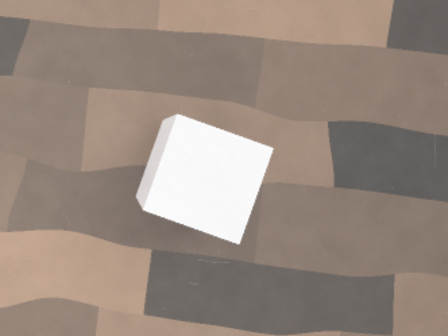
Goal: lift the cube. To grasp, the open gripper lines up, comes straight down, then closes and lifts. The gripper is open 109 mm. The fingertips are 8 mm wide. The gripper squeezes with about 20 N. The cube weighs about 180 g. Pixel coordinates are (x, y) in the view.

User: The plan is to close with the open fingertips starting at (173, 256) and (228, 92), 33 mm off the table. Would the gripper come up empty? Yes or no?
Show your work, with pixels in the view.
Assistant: Way in: clear.
The fingers overlap it by 25 mm from their tips.
Width at the pads: 57 mm
Once gripped, the pads press on it head-on.
Weight: about 180 g
Center of mass: (196, 175), 2 mm horizontally from the middle of where it's gripped
The pads can hold that.
Answer: No
